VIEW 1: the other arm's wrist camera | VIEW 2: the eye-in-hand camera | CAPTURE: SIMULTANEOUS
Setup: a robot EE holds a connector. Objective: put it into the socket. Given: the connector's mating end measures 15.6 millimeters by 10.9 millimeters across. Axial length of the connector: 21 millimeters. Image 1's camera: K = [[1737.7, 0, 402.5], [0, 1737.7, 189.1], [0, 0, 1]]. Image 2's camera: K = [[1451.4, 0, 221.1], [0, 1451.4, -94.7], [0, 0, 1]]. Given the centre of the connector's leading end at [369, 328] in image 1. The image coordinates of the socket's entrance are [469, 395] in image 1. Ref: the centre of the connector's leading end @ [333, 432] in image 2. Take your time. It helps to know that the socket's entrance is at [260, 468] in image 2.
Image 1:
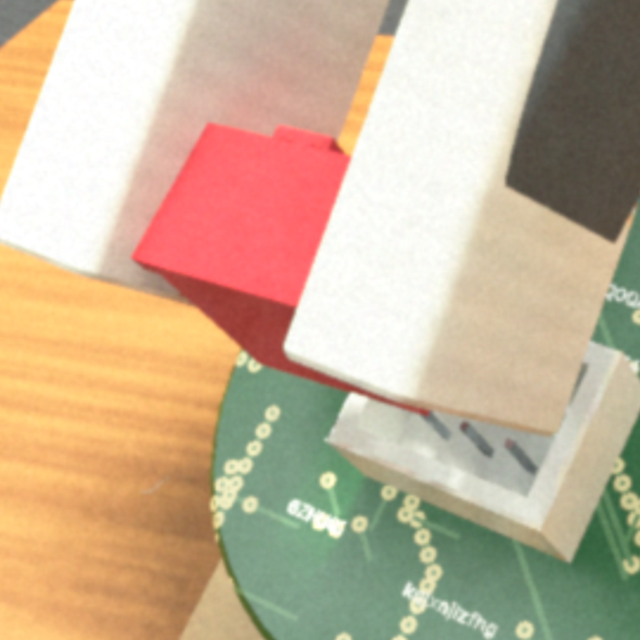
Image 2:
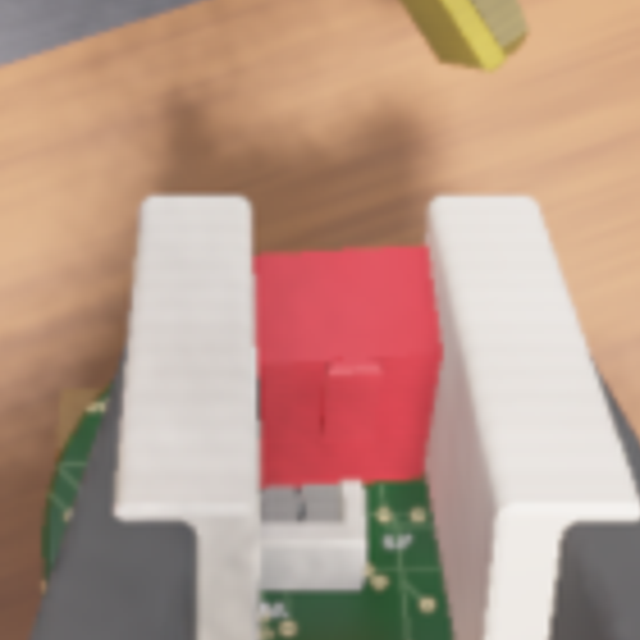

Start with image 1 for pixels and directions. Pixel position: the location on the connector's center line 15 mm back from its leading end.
[294, 247]

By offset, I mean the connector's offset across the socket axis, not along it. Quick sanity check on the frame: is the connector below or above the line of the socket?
Above

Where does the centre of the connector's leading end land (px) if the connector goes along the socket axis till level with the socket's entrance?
[401, 363]

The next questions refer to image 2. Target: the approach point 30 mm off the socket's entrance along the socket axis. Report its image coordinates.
[266, 282]

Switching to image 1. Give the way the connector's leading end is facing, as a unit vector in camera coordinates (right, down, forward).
[0.34, 0.45, 0.82]

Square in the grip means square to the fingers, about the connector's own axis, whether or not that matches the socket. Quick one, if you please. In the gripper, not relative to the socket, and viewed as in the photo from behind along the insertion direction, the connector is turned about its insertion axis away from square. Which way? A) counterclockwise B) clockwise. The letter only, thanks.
A

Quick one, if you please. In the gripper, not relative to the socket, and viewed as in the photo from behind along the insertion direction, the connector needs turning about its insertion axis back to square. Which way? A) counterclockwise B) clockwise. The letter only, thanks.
B

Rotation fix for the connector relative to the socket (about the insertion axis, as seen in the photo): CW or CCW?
CW

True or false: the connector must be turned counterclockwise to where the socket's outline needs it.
False

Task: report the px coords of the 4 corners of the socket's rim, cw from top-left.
[417, 302], [590, 364], [527, 497], [353, 426]

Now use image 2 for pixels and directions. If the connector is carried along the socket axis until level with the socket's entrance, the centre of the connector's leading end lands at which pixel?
[329, 473]

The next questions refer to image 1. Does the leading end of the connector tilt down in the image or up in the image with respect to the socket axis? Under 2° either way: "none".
none

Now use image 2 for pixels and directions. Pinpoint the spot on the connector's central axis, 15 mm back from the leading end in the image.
[340, 340]

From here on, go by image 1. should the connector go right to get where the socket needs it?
yes

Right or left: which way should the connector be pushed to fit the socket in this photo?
It should be pushed to the right.

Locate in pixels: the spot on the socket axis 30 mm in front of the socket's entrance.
[328, 234]

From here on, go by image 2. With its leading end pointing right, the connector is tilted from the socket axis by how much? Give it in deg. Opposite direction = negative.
0

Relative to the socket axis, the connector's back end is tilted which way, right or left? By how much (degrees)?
0°
